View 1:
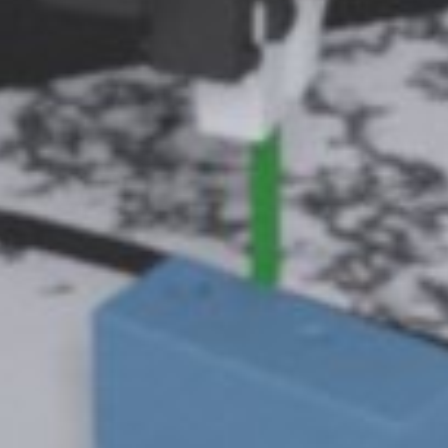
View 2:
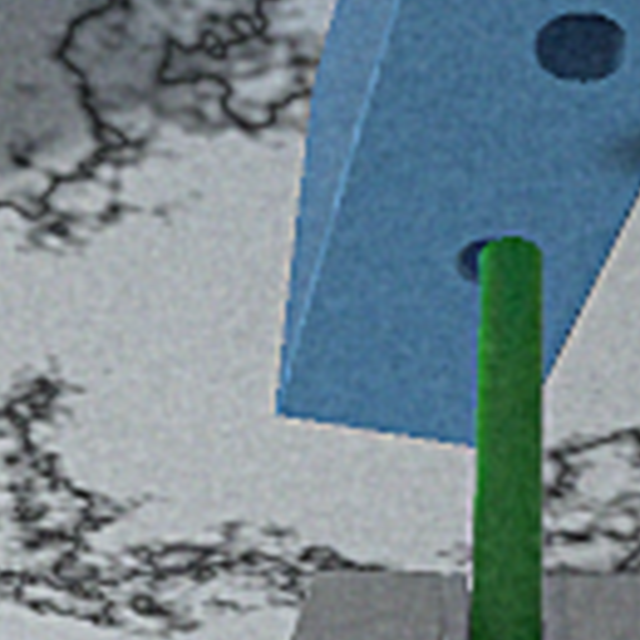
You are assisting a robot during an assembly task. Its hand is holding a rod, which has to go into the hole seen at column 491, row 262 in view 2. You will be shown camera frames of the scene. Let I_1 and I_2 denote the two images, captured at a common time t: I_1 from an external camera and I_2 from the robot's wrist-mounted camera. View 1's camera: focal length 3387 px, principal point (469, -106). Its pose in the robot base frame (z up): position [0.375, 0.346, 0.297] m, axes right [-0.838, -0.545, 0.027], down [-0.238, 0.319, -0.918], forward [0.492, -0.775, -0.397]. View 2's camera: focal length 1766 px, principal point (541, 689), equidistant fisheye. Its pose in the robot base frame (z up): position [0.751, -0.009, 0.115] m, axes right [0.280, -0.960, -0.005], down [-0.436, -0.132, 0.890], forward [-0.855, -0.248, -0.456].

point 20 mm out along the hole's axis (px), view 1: (315, 225)
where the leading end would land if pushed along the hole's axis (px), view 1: (264, 320)
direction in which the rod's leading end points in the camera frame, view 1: [-0.03, 0.92, 0.40]
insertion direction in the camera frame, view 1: [-0.03, 0.92, 0.40]
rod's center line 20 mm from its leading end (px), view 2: (508, 474)
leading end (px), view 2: (512, 257)
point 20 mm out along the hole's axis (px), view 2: (485, 461)
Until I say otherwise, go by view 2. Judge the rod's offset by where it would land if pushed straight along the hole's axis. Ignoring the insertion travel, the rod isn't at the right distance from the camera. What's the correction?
Move it farther from the camera.
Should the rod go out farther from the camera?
Yes
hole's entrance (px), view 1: (313, 335)
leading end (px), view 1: (264, 280)
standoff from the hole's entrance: 7 mm
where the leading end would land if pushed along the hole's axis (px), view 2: (513, 188)
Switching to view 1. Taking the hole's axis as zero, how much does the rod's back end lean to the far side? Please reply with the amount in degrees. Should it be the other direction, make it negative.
0
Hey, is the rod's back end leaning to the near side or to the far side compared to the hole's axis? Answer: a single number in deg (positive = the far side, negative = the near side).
0
